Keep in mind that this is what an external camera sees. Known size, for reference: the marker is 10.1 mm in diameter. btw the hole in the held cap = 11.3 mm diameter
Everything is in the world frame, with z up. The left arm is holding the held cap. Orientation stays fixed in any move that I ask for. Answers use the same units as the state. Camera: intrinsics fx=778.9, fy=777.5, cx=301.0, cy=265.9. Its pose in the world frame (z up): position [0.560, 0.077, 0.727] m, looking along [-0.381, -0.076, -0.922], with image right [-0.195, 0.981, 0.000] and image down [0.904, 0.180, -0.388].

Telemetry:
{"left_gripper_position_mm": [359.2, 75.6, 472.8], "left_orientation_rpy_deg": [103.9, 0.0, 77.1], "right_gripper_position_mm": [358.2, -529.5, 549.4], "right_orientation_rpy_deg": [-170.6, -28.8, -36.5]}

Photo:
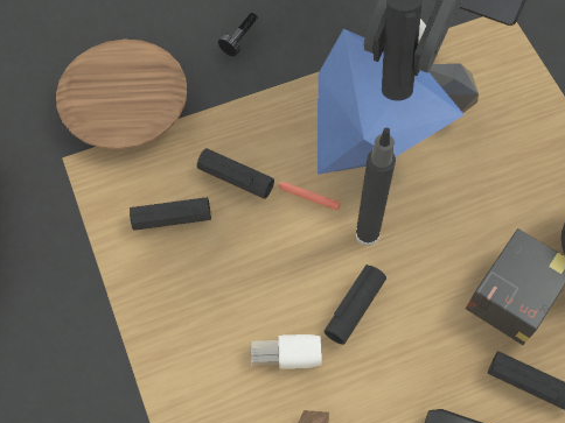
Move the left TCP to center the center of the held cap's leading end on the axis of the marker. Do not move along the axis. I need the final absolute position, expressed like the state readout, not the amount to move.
[364.6, 74.3, 472.8]
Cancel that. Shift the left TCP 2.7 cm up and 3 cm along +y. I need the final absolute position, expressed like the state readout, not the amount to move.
[359.2, 105.6, 499.8]
